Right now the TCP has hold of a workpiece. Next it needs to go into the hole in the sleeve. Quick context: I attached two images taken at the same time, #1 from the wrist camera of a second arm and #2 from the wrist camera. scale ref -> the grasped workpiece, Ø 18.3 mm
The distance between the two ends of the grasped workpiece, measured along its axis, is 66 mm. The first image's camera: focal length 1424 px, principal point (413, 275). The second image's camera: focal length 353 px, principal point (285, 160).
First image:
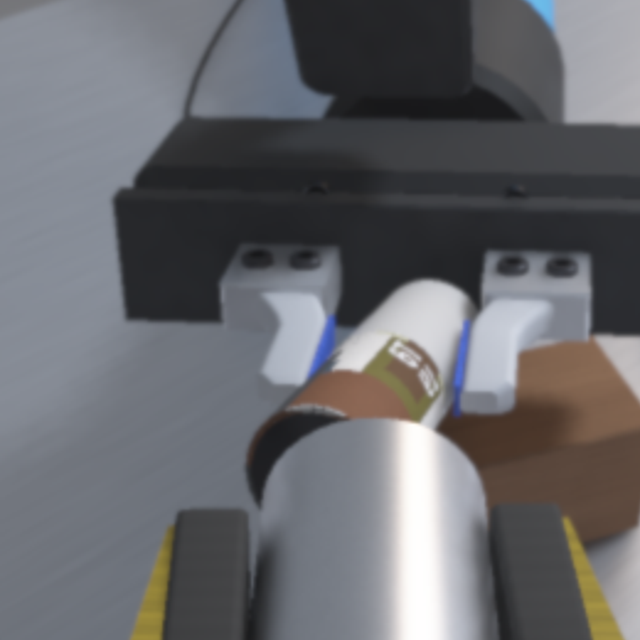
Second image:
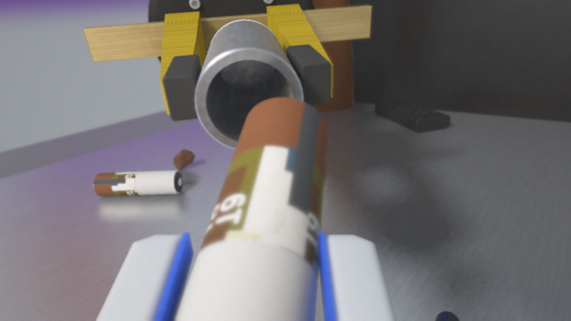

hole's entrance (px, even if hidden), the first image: (373, 507)
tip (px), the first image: (314, 476)
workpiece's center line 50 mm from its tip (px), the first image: (409, 359)
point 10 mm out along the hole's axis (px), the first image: (374, 456)
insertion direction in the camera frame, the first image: [0.02, 0.48, -0.87]
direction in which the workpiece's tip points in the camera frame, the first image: [-0.23, 0.23, -0.94]
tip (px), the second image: (286, 131)
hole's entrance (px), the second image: (250, 103)
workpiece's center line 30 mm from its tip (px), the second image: (261, 251)
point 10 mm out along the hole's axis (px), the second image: (251, 119)
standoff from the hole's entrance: 10.2 mm
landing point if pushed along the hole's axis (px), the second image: (281, 114)
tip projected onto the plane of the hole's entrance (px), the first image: (310, 529)
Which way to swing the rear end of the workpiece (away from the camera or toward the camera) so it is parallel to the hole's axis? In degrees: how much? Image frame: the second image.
toward, 13 deg
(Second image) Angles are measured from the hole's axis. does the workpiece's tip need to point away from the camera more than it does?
yes
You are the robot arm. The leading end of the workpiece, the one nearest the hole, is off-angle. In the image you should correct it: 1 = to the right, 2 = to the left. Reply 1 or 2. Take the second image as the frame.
2
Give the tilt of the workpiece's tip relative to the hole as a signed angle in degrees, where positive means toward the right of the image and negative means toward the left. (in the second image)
+17°
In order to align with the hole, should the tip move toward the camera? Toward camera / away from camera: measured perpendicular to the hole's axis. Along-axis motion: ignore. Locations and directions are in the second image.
yes
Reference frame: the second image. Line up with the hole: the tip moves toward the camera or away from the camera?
toward
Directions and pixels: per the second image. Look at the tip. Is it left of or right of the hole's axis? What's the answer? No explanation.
right
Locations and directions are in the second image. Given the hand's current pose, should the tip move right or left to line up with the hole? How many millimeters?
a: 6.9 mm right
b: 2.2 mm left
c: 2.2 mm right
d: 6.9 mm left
d
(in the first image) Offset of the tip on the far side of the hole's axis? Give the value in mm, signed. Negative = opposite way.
+3.5
